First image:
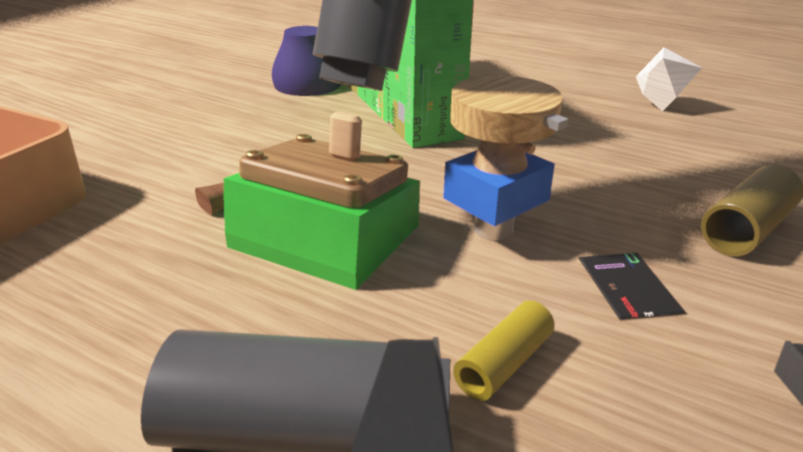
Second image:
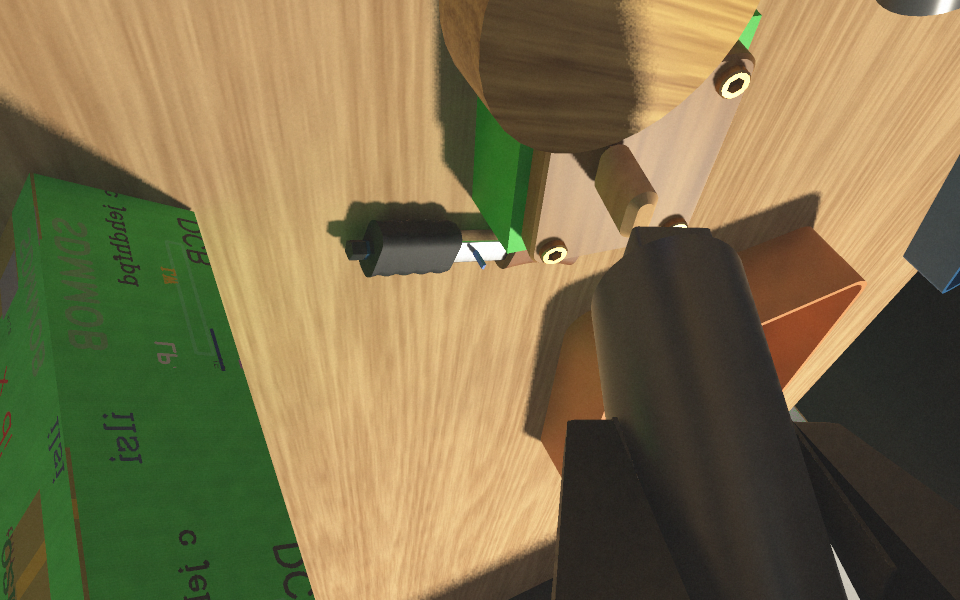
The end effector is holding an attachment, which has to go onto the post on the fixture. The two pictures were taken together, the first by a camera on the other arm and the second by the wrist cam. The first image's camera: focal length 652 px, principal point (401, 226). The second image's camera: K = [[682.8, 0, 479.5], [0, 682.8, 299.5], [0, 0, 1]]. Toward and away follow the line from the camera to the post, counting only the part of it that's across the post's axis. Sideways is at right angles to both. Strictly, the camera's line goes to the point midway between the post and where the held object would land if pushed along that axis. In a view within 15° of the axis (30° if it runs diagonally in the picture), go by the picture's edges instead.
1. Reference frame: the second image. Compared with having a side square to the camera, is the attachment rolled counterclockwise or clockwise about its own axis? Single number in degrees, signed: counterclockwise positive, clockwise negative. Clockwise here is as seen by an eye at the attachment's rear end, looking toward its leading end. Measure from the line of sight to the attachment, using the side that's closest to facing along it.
-22

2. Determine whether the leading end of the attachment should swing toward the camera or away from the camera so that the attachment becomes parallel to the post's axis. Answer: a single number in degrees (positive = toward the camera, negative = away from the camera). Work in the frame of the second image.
8

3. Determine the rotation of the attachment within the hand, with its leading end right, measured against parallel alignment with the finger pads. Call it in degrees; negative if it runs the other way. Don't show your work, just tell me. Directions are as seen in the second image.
0

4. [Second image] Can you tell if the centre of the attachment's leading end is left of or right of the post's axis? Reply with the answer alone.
Left

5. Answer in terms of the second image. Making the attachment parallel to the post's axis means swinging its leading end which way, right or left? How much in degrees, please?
Left, 13°

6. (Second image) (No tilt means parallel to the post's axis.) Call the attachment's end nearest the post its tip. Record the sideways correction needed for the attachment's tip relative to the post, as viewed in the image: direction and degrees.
Left, 13°

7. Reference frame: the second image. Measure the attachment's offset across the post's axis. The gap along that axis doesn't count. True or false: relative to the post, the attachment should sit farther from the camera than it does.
True

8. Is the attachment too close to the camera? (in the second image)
Yes.

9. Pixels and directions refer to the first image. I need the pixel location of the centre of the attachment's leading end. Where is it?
(351, 84)

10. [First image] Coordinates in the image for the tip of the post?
(346, 114)

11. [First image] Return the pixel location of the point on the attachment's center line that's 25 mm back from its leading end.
(363, 18)

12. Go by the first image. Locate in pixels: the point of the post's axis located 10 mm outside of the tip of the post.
(347, 88)

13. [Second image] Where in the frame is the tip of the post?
(642, 221)

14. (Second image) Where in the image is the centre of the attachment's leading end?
(657, 263)

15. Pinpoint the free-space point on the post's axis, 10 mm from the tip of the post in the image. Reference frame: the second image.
(663, 257)

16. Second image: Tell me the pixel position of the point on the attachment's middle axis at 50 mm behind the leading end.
(713, 520)

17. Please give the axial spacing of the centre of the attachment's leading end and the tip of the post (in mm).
11 mm

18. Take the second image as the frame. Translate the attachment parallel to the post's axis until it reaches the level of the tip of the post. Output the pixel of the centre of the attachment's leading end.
(634, 221)

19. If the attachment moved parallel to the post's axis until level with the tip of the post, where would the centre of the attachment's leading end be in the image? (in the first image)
(349, 113)
